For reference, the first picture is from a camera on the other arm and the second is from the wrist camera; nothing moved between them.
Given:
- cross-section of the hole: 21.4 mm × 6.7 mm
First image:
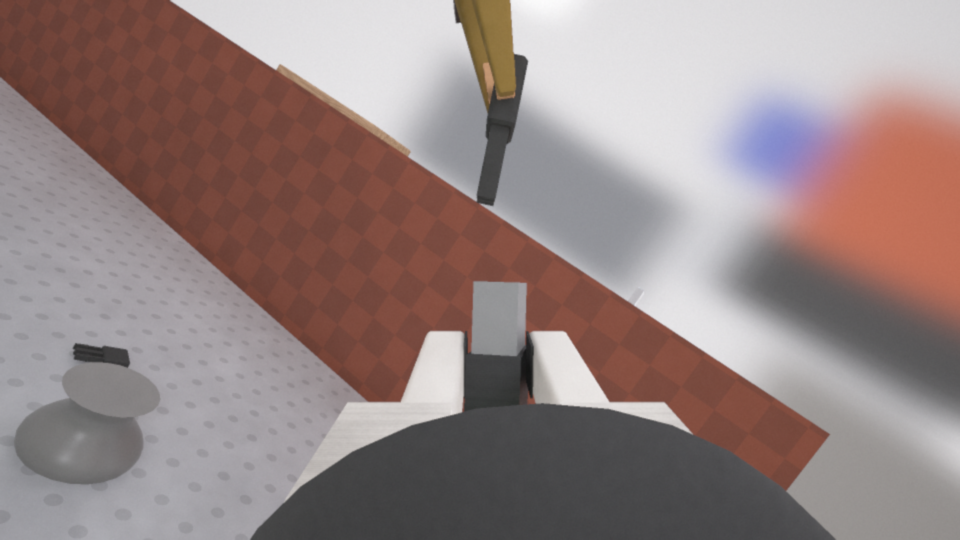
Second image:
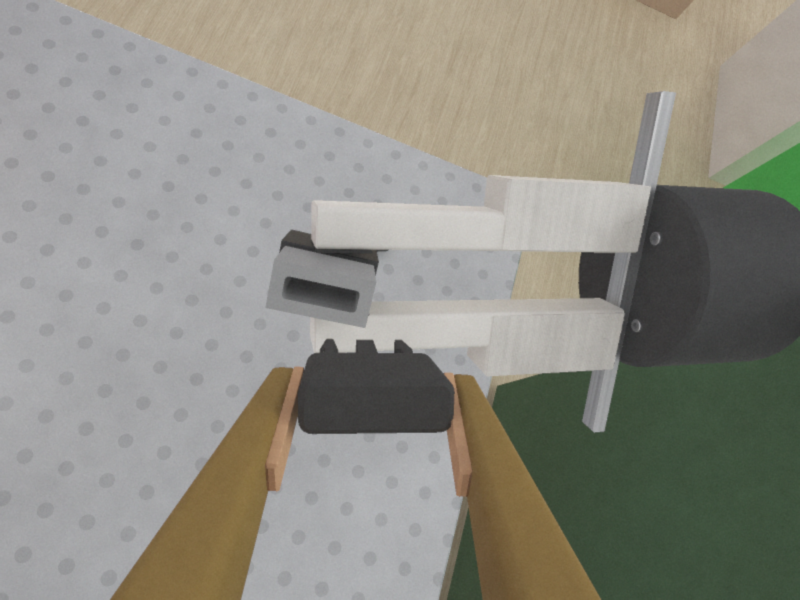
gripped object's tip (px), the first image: (485, 201)
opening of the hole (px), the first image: (502, 282)
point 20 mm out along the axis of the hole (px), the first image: (503, 223)
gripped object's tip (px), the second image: (364, 351)
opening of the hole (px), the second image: (321, 294)
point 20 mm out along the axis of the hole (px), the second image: (315, 316)
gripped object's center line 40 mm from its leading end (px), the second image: (376, 402)
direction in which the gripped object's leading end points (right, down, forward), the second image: [-0.12, -0.11, 0.99]
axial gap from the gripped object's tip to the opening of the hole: 0.0257 m
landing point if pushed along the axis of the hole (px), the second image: (362, 318)
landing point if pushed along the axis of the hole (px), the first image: (482, 281)
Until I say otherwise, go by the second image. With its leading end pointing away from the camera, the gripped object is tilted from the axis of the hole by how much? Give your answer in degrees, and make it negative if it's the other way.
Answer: 10
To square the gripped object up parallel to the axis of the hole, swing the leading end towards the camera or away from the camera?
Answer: towards
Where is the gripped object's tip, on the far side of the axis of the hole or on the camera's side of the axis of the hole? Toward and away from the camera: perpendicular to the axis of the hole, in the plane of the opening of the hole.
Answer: far side
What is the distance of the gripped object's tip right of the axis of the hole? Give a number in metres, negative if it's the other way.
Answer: 0.0123
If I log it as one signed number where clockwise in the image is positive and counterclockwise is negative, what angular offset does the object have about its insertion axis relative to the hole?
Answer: -11°
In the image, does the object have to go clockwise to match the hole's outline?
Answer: Yes.
